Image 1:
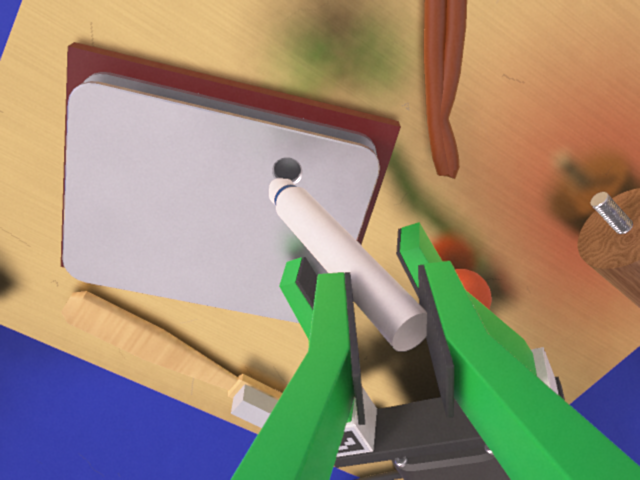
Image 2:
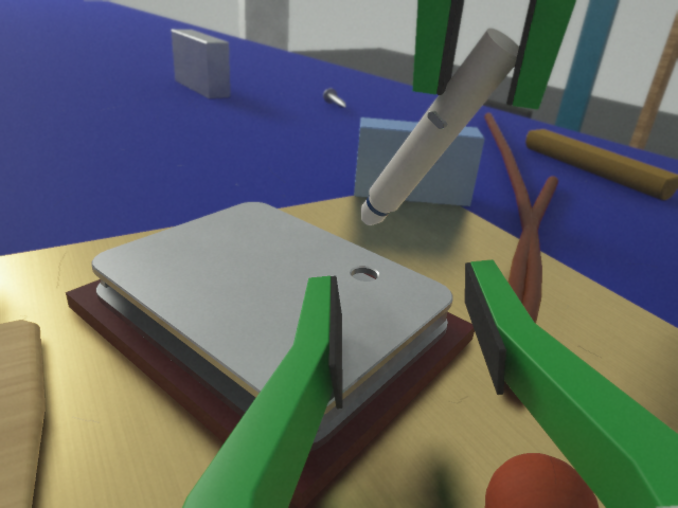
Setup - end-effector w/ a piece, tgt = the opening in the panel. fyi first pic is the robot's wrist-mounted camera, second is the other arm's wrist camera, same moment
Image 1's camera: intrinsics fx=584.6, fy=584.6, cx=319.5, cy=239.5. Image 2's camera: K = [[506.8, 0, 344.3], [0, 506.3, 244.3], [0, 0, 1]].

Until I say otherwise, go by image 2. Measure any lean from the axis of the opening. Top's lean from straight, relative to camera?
17.3° toward the camera.
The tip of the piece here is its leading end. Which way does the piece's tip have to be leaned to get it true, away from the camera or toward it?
Toward
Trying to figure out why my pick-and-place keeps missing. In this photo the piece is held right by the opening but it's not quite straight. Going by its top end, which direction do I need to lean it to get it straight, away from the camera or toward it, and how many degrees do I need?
Away from the camera, 17.3°
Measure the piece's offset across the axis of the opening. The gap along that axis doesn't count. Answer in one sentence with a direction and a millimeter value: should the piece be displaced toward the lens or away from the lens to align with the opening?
It should be displaced 3.8 mm toward the lens.
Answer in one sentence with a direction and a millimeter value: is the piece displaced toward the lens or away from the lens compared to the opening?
It is displaced 3.8 mm away from the lens.
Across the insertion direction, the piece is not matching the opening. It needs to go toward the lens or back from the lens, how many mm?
Toward the lens, 3.8 mm.
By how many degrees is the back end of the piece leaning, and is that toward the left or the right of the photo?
24.4°, toward the right.
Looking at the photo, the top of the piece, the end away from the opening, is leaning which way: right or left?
right
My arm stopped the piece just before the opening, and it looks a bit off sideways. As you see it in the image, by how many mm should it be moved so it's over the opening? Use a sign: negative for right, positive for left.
-1.0 mm
